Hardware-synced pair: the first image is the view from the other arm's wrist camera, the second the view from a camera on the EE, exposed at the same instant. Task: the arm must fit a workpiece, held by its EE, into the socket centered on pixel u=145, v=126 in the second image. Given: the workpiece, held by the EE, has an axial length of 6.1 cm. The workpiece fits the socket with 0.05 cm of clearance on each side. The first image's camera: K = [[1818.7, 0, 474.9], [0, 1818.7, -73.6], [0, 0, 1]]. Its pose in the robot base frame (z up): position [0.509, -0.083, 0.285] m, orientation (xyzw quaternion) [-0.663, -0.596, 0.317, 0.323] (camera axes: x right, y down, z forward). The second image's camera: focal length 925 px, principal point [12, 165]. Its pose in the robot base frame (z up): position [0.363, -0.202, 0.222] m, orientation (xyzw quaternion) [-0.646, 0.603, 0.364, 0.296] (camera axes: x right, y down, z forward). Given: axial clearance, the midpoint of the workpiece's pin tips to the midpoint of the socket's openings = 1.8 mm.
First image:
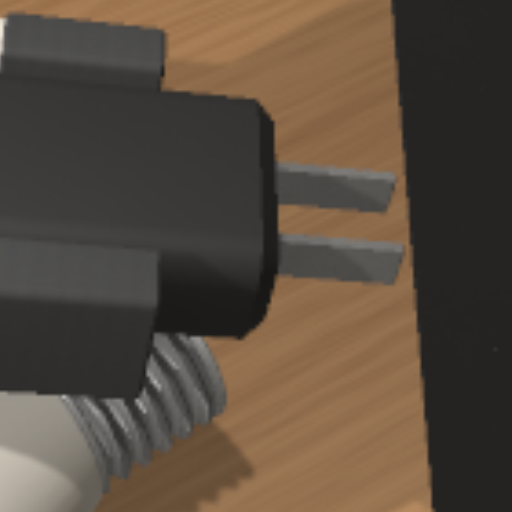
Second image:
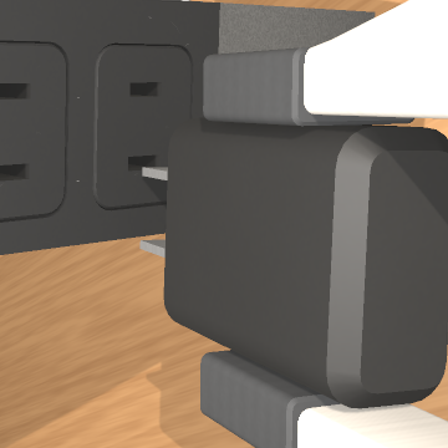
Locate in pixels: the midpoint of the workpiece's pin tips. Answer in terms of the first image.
[395, 228]
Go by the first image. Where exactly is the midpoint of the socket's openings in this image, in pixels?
[415, 298]
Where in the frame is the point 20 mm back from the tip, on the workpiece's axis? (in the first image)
[245, 215]
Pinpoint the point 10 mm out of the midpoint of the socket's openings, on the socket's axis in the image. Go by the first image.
[335, 306]
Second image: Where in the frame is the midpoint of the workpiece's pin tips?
[156, 207]
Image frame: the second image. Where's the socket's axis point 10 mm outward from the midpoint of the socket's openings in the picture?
[186, 130]
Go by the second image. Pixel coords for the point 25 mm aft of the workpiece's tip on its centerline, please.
[233, 227]
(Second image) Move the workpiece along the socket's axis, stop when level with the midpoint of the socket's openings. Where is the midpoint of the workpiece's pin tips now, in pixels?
[149, 206]
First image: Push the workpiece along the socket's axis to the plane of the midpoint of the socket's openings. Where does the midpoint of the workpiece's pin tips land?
[409, 227]
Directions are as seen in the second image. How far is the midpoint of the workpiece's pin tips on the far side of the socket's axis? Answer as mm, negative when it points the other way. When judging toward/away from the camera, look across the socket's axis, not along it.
3.9
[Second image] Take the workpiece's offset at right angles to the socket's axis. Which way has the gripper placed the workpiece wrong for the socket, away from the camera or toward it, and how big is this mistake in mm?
Away from the camera, 3.9 mm.
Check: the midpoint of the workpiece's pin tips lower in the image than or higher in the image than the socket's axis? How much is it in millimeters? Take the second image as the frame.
13.7 mm lower
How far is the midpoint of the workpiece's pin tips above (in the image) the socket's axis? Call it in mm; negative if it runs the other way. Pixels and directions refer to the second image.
-13.7
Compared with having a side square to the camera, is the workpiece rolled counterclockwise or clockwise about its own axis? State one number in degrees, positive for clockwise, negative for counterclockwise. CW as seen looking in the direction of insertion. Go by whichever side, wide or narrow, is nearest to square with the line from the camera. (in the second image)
-14
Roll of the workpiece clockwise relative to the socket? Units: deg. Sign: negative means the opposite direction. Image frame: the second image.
2
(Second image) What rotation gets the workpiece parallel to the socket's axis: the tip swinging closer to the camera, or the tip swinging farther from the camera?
closer
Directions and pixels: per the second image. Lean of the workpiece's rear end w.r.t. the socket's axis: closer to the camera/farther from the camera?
closer
